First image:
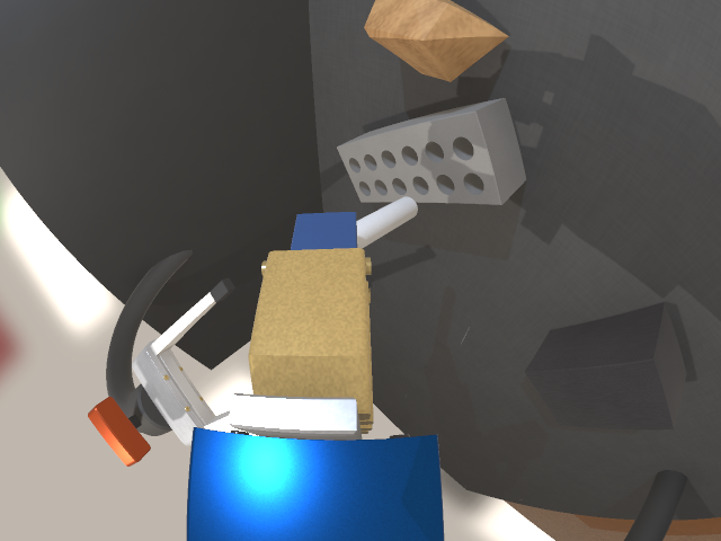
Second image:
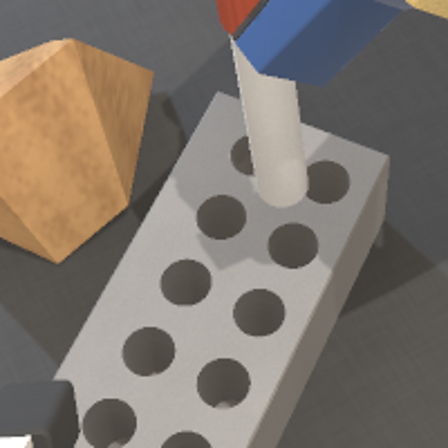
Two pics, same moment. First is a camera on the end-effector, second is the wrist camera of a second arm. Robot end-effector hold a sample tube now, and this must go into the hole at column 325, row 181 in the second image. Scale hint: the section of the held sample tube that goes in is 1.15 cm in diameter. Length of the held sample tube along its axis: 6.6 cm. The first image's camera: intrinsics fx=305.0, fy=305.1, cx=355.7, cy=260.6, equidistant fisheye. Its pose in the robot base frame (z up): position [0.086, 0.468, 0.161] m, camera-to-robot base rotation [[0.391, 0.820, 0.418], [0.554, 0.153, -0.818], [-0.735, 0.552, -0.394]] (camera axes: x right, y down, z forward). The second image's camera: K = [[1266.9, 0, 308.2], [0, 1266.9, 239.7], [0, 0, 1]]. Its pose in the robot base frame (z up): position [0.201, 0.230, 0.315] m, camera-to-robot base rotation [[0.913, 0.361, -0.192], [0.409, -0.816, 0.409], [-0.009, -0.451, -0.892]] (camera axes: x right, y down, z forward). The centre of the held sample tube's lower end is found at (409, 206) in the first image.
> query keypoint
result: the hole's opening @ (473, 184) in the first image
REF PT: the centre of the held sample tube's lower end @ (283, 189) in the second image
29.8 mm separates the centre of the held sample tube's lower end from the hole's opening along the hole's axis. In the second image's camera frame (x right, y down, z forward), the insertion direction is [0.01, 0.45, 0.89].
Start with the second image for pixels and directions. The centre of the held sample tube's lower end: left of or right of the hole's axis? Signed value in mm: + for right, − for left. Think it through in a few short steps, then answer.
Tip at (283, 189), hole at (325, 181)
Gap along the axis ≈ 29.8 mm
Pushed straight in, it lands at (286, 248)
Its miss has a component of 40.3 px left
Scale that way ≈ 4.0 px/mm
Offset = 40.3 / 4.0 = 10.1 mm
Final answer: -10.1
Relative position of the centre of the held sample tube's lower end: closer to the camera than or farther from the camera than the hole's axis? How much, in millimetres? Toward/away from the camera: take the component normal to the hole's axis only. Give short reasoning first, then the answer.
The second image: tip at (283, 189), hole at (325, 181)
The first image: tip at (409, 206), hole at (473, 184)
Let g be the gap along the axis, d the offset away from the second image's camera, and s the offset to the right in the second image
s ≈ -10.1 mm
In the second image it looks -1.7 mm out along the axis: 0.49 g + 0.87 d + 0.03 s = -1.7
In the first image it looks 32.8 mm out along the axis: 0.65 g - 0.76 d + 0.06 s = 32.8
Solving: g = 29.9 mm, d = -18.4 mm
Final answer: Closer, 18.4 mm
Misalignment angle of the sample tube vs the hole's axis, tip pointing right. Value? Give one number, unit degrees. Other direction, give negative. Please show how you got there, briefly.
Tip at (283, 189)
50 mm back along its center line: (257, 23)
If it were straight, that would be at (276, 61)
The difference has a component of 18.3 px left
At about 5.2 px/mm, that's 18.3 / 5.2 = 3.5 mm
Its tail end leans asin(3.5 / 50) = 4° that way, so its tip points right
Final answer: 4
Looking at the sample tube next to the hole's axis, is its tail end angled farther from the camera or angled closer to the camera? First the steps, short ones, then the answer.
Tip at (283, 189)
50 mm back along its center line: (257, 23)
If it were straight, that would be at (276, 61)
The difference has a component of 41.3 px farther from the camera
At about 4.27 px/mm, that's 41.3 / 4.27 = 9.7 mm
Its tail end leans asin(9.7 / 50) = 11° that way, so its tip points closer to the camera
Final answer: Farther
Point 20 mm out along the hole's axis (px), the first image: (453, 200)
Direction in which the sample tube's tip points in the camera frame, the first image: [0.70, -0.44, 0.57]
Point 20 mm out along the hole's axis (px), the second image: (325, 140)
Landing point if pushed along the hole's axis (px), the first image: (442, 183)
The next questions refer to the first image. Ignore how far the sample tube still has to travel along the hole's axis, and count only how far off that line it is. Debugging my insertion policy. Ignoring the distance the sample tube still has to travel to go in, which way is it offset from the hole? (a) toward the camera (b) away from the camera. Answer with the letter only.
b
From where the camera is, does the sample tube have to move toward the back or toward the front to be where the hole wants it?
front
